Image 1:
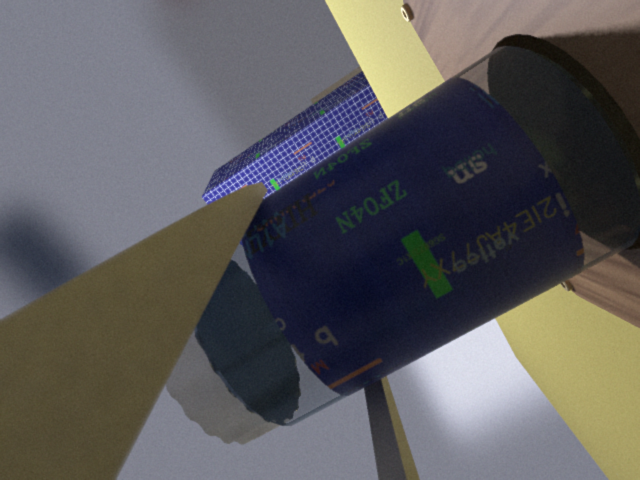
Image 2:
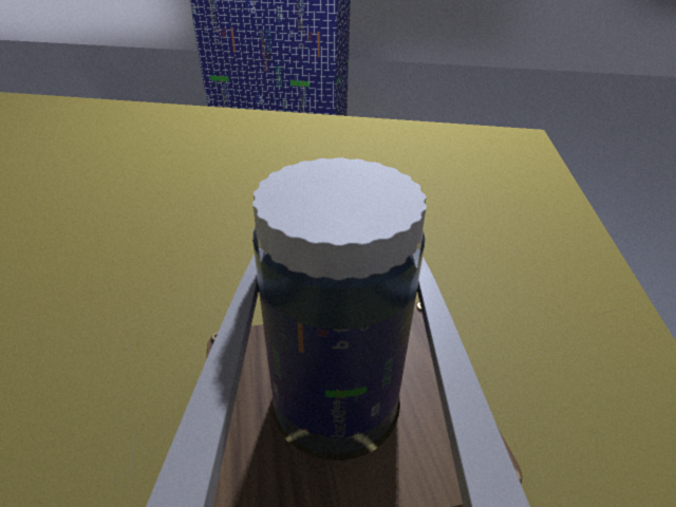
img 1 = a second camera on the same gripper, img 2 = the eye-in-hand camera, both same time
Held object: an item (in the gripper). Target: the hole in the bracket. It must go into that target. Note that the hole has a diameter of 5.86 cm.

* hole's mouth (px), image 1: (557, 147)
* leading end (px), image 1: (554, 148)
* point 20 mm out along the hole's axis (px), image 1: (483, 190)
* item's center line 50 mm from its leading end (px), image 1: (379, 251)
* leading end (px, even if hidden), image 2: (335, 395)
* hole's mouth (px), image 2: (336, 397)
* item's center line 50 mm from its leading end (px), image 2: (337, 319)
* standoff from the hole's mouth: 0.2 mm
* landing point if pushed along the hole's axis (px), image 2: (335, 396)
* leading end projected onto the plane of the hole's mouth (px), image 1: (555, 147)
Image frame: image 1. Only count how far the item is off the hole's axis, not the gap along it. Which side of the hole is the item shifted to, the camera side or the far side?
The far side, 0.9 mm.
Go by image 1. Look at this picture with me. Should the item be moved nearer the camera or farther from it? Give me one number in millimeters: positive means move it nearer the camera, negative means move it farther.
+0.9 mm
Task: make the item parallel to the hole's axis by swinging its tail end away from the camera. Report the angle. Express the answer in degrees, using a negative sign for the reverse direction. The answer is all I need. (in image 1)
0
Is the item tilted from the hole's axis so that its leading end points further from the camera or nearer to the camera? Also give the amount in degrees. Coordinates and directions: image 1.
0 deg
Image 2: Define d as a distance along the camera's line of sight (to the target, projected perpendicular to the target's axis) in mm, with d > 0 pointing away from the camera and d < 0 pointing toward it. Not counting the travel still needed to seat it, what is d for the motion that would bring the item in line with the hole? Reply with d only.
-0.8
